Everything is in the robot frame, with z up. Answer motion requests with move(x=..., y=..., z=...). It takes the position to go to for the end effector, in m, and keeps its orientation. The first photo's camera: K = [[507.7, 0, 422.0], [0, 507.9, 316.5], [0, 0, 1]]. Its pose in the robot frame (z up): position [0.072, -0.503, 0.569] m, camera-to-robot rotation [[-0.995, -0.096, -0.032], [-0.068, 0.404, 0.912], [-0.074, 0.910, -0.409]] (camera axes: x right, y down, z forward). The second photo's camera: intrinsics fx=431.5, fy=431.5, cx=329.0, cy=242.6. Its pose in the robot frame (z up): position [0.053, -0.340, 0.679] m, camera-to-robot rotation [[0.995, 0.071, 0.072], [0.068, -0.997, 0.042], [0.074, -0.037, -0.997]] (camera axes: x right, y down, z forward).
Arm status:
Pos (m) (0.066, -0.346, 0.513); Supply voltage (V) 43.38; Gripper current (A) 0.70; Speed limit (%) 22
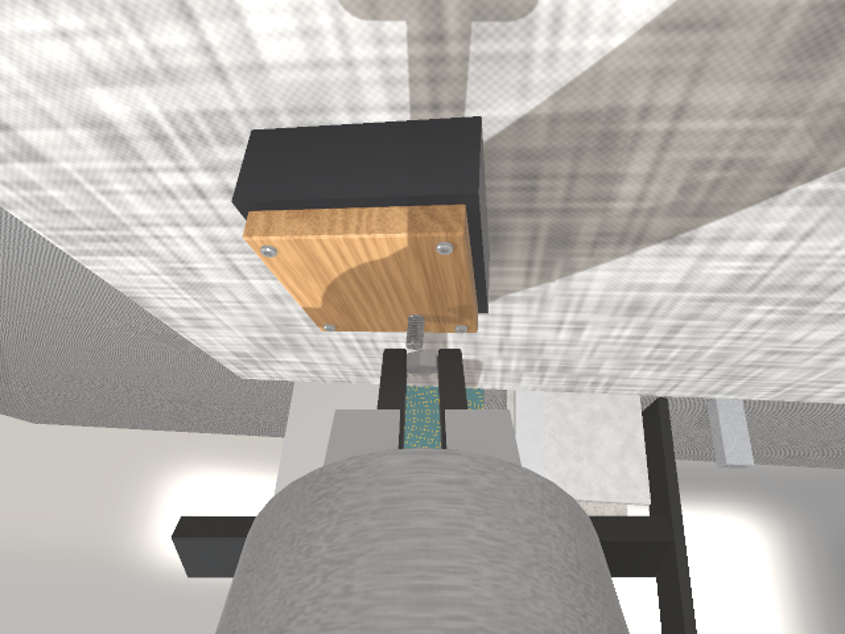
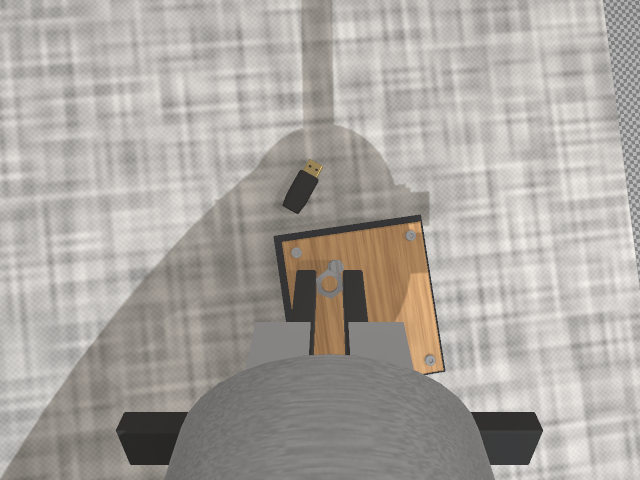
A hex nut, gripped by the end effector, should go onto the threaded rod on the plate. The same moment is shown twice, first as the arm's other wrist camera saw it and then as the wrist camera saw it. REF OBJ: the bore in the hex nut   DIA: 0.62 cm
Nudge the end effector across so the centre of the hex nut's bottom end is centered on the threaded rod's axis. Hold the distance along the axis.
move(x=0.069, y=-0.340, z=0.513)
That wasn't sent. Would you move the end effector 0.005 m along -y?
move(x=0.066, y=-0.351, z=0.513)
